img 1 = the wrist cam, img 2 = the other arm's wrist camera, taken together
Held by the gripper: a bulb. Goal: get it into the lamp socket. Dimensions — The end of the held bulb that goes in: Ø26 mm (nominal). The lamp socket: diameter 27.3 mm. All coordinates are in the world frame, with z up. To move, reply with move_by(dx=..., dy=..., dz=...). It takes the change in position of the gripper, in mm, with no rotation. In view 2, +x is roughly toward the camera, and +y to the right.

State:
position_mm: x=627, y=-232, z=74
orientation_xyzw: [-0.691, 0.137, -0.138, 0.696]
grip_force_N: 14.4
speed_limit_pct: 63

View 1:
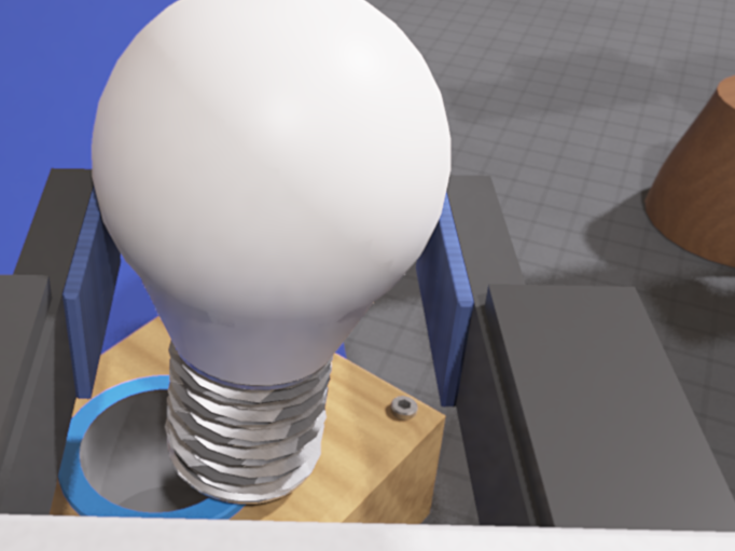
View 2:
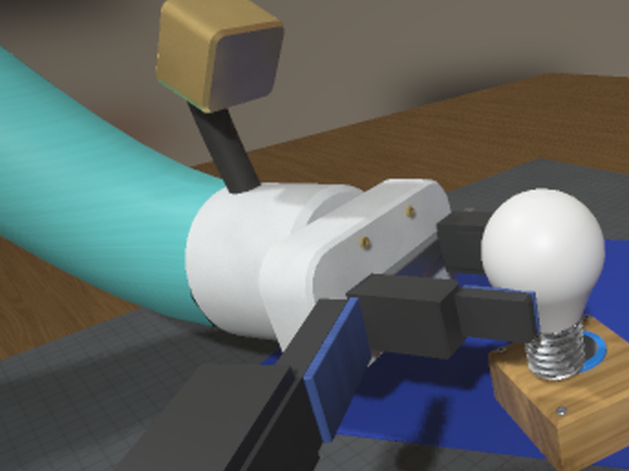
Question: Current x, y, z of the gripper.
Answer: x=627, y=-232, z=74
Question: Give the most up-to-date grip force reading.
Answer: 14.4 N
